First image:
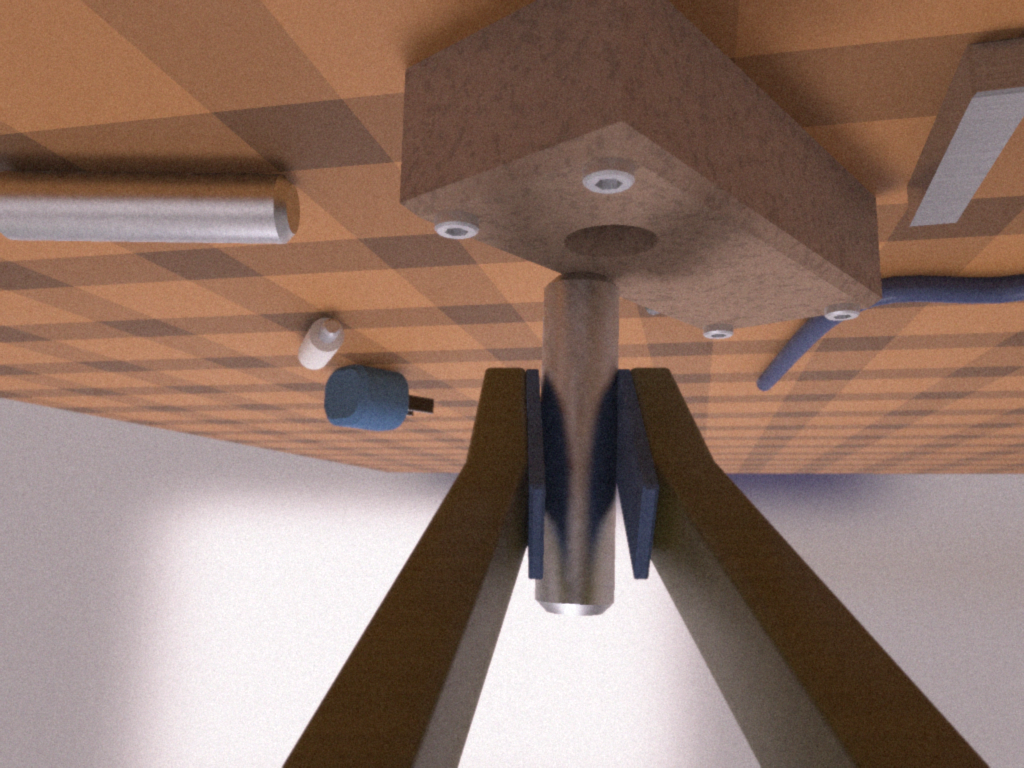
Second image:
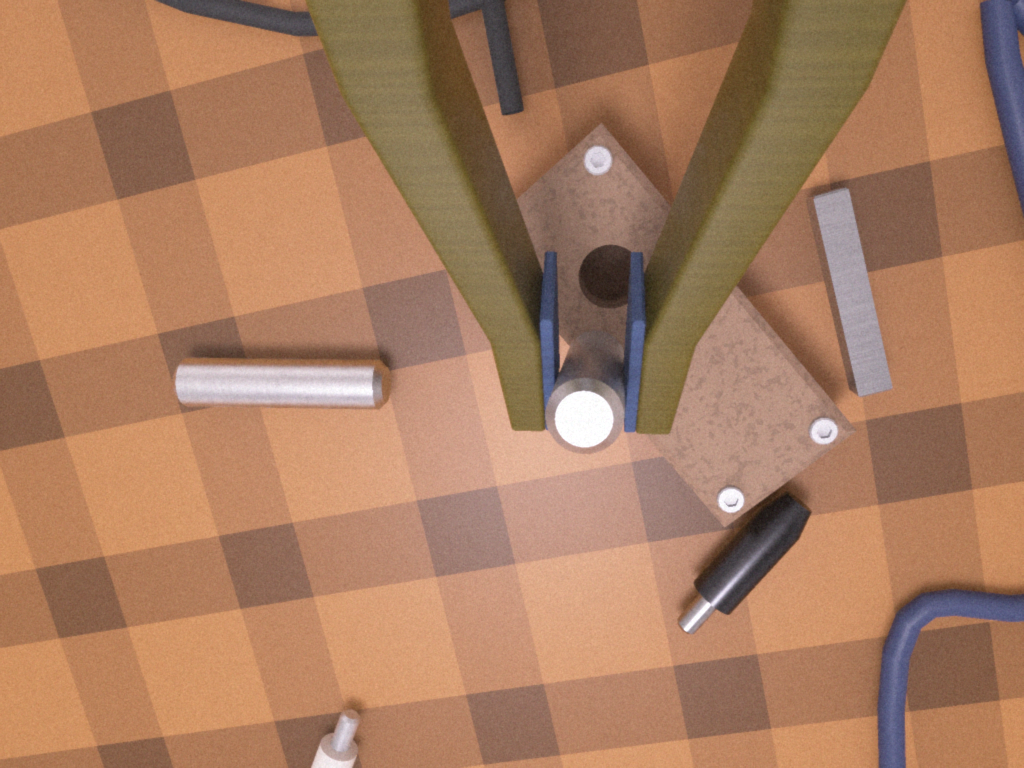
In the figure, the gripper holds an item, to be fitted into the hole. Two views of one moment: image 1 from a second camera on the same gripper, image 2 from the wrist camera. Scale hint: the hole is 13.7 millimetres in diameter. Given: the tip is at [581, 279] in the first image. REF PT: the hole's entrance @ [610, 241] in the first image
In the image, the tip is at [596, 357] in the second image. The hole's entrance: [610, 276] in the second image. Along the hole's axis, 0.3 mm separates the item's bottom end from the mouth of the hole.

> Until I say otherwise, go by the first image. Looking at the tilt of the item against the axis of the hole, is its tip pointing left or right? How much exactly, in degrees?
Right, 1°
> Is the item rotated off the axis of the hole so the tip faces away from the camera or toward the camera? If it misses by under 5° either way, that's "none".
none
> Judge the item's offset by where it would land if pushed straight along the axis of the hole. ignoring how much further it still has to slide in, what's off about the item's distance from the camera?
it's too far
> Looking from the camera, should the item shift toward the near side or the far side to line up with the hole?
Near side
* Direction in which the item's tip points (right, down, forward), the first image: [0.04, -0.99, 0.16]
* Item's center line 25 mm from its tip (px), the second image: [591, 381]
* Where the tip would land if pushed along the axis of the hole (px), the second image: [596, 357]
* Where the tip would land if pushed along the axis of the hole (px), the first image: [581, 278]
